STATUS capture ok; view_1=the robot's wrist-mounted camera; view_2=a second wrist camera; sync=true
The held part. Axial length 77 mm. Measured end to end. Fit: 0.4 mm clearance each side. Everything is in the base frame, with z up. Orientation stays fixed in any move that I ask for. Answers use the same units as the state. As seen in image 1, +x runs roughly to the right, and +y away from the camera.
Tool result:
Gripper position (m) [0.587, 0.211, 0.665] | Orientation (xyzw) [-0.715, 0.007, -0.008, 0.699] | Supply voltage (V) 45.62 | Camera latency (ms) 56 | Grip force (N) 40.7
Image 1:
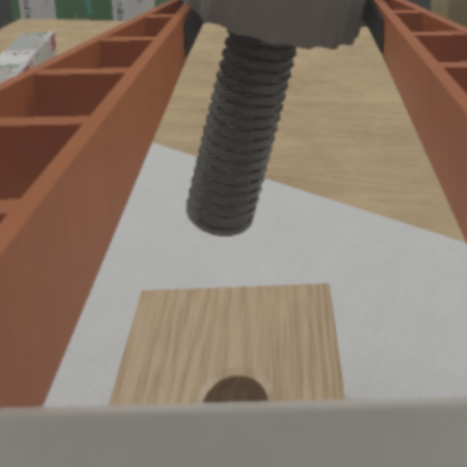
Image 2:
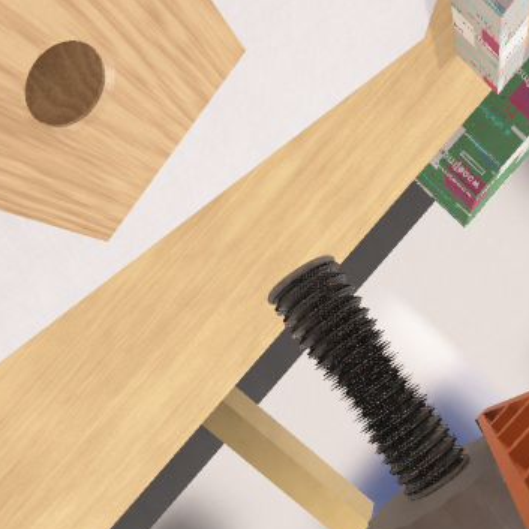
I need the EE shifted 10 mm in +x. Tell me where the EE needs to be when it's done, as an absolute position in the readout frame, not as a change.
[0.597, 0.211, 0.665]
